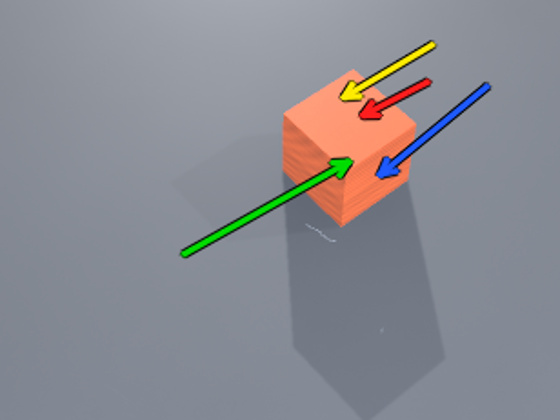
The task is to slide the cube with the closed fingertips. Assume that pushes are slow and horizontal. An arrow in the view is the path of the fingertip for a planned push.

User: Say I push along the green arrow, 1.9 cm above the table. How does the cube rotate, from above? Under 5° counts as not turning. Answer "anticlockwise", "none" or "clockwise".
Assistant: anticlockwise
